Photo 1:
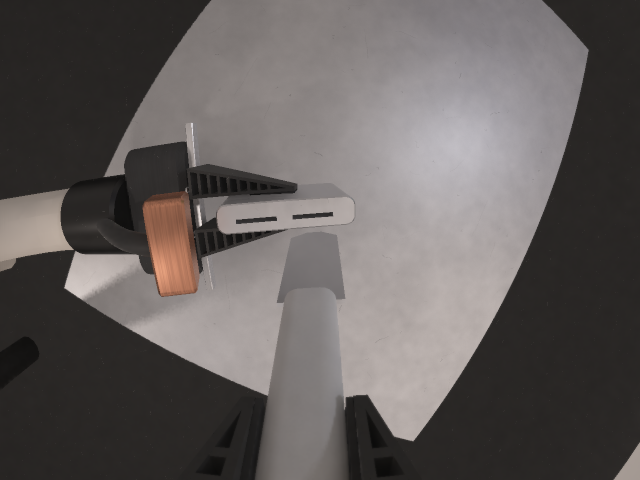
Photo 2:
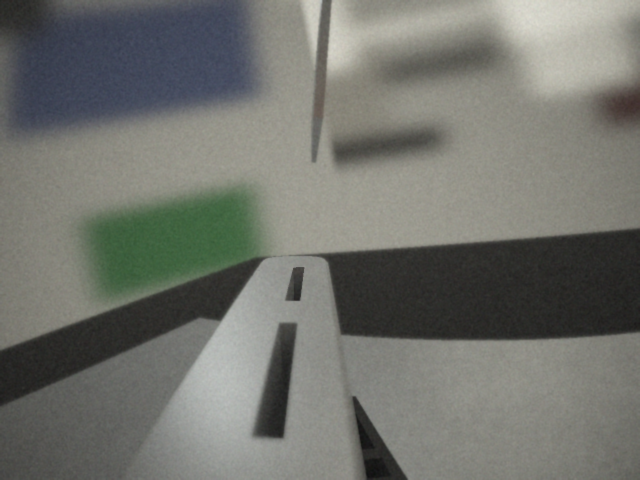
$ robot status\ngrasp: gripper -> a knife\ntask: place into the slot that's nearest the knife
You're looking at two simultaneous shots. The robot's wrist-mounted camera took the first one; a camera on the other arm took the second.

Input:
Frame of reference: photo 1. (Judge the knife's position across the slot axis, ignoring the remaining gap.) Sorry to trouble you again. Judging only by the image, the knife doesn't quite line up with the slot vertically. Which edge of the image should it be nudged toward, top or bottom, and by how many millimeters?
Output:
Top, 4.0 mm
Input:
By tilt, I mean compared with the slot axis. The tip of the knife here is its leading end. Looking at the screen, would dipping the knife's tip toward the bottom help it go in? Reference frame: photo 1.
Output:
Yes
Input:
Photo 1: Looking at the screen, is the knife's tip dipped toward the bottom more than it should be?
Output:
No
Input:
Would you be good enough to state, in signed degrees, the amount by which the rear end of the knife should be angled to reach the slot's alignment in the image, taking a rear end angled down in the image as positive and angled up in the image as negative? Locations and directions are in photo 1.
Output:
-4°
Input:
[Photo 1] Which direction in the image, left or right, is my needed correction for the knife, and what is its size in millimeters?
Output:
Right, 2.0 mm
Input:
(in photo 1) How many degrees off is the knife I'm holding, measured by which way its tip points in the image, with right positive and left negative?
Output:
7°
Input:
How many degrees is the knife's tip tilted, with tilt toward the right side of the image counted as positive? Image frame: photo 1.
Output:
7°
